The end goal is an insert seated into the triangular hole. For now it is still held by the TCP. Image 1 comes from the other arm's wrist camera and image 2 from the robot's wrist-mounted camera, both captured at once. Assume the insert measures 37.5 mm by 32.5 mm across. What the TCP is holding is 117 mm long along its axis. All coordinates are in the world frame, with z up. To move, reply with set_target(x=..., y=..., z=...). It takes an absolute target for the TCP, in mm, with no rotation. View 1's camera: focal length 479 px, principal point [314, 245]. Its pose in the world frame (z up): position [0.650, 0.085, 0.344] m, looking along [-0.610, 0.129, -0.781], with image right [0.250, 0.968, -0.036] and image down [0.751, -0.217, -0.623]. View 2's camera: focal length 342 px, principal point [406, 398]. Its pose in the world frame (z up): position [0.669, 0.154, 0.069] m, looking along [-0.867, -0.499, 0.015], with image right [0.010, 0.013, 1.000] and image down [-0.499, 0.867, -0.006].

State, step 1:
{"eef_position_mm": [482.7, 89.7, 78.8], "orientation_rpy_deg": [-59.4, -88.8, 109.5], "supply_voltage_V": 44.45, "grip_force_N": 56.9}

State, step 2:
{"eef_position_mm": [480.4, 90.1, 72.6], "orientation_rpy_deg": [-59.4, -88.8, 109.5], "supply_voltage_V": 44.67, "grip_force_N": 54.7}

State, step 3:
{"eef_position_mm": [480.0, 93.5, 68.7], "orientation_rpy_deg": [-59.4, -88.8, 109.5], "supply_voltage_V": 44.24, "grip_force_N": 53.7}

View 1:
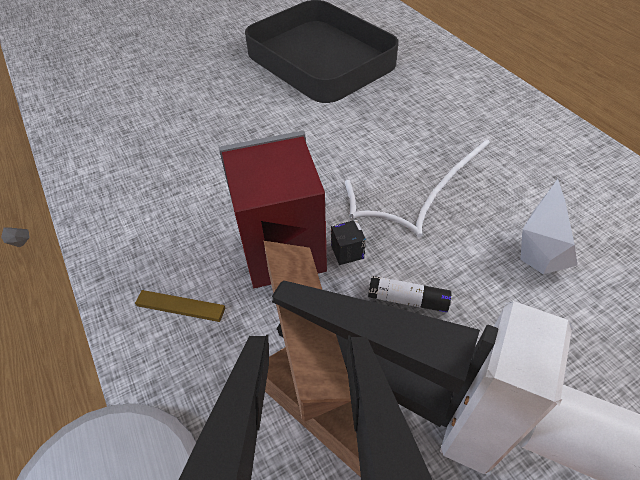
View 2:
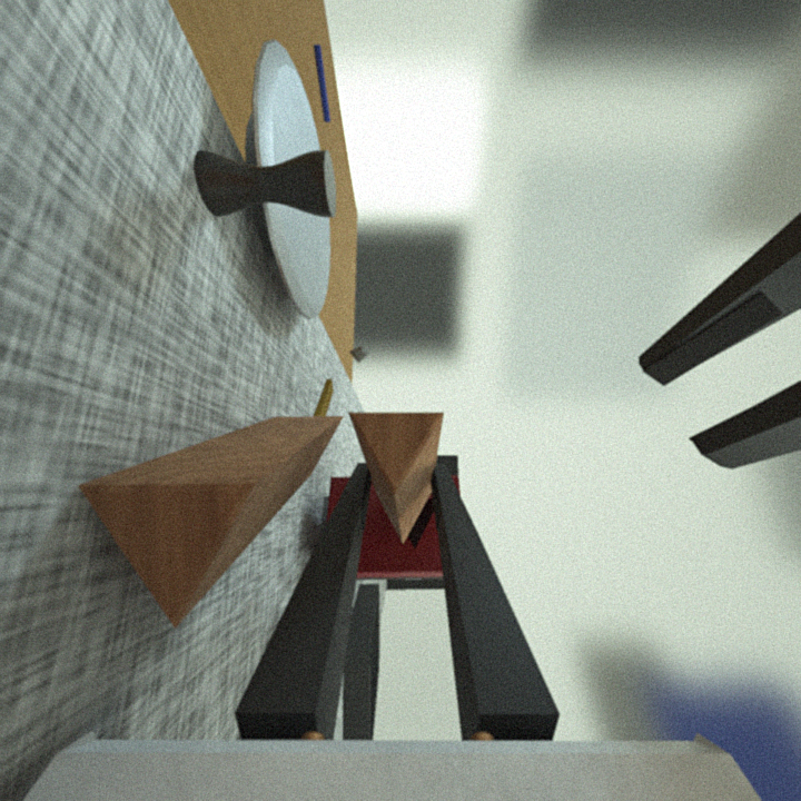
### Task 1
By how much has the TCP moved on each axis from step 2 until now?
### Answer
[-0.4, 3.4, -3.9]
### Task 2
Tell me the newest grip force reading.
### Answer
53.7 N
